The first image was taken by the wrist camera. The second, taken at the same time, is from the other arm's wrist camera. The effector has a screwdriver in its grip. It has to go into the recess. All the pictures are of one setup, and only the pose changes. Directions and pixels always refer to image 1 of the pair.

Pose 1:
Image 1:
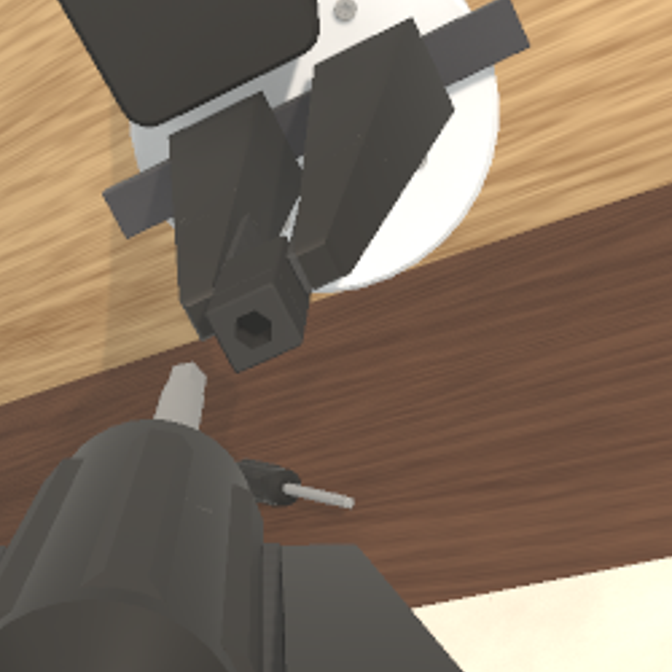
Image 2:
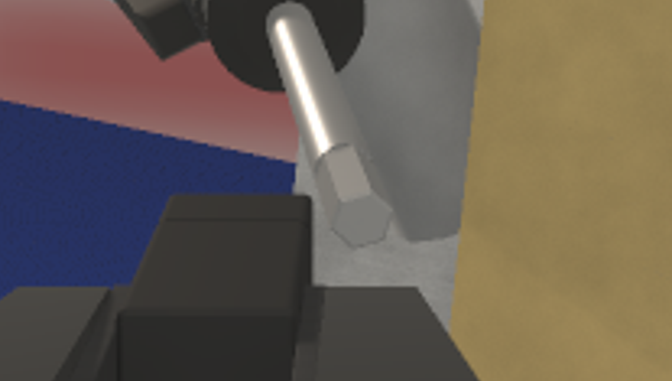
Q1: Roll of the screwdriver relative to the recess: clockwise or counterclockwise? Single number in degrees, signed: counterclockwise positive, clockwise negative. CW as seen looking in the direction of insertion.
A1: -14

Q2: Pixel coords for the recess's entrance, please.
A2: (253, 329)

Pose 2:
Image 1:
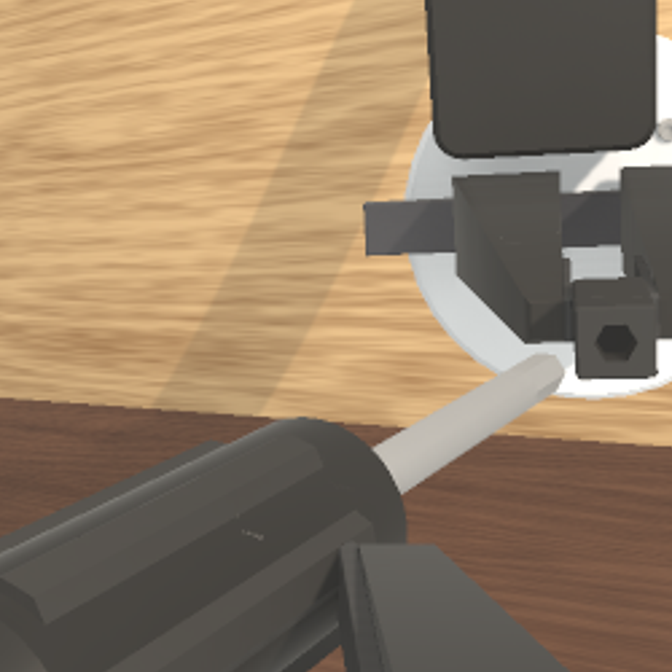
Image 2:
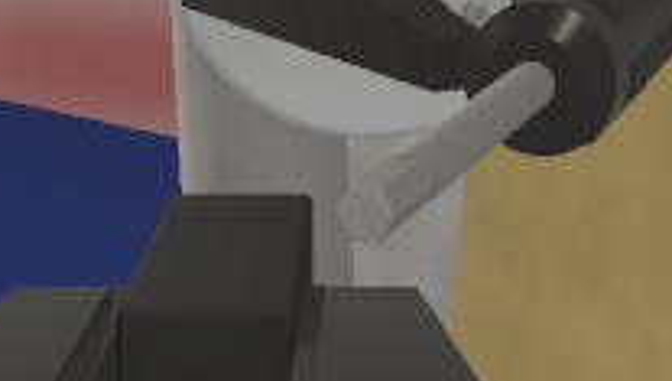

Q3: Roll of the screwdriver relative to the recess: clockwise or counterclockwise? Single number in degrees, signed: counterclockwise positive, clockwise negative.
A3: +1

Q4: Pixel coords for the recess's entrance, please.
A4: (615, 343)

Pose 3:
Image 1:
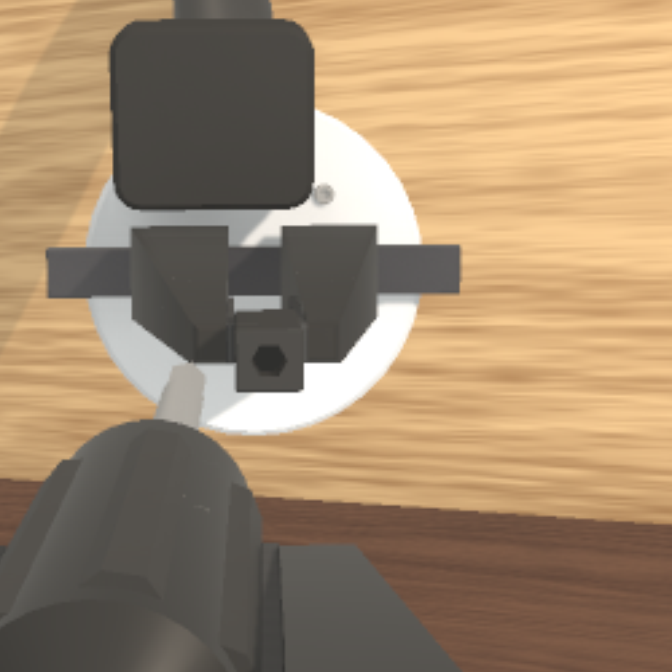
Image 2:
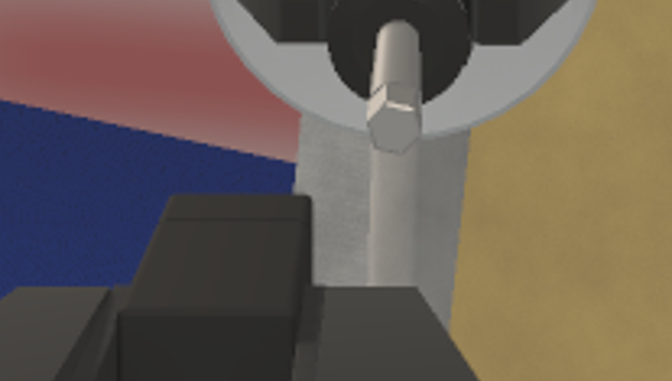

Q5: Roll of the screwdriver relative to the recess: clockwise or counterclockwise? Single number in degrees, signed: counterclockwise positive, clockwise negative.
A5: +13

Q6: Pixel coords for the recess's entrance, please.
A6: (269, 361)
